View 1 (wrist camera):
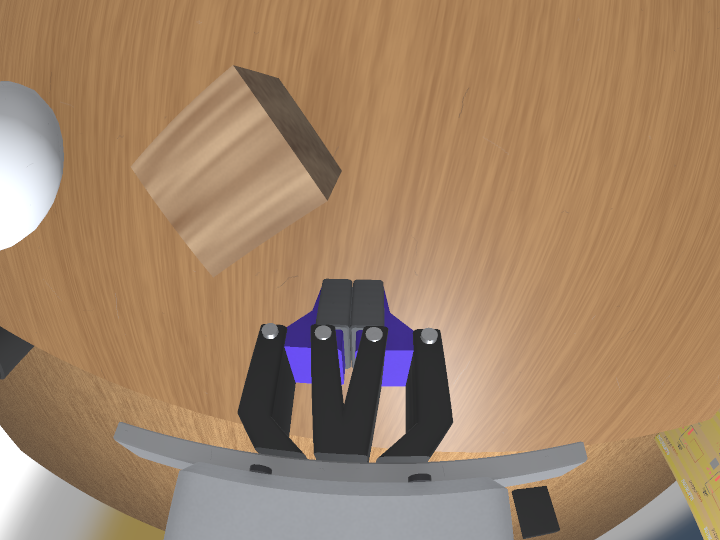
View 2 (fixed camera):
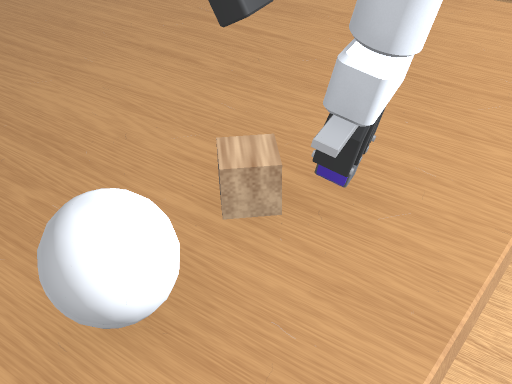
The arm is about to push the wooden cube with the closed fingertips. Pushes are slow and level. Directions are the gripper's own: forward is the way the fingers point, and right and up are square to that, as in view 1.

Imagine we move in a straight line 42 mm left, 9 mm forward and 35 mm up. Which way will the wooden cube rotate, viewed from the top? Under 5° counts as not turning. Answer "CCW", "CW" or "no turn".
CW

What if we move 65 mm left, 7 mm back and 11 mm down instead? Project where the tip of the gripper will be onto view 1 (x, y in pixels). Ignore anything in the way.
[190, 328]

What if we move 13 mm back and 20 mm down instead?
[352, 365]

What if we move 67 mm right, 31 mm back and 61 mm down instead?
[496, 441]

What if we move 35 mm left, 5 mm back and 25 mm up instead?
[235, 255]

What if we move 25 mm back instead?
[349, 364]
